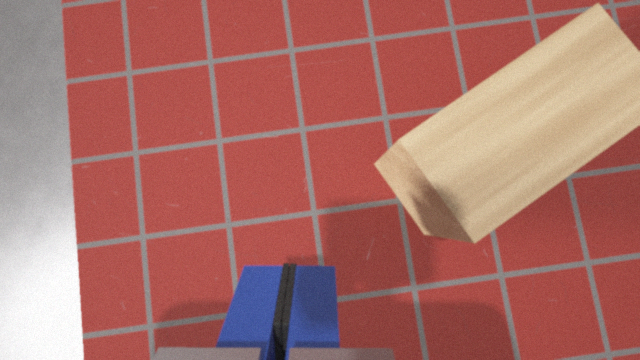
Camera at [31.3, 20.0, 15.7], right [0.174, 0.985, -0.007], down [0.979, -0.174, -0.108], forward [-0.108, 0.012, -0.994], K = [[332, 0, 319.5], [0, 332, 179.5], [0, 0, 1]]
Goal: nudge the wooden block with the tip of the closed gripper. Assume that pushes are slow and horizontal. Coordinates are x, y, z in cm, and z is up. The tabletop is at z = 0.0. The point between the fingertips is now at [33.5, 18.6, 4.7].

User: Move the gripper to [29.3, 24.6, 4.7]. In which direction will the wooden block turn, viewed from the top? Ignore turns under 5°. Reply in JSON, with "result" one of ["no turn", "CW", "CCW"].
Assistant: {"result": "CW"}

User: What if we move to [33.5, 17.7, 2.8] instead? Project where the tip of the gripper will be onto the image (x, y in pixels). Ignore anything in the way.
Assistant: [273, 284]

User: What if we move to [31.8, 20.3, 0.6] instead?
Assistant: [332, 225]

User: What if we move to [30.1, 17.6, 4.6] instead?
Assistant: [248, 191]

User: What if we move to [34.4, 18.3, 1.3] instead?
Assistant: [296, 296]

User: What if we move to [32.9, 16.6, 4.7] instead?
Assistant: [228, 283]
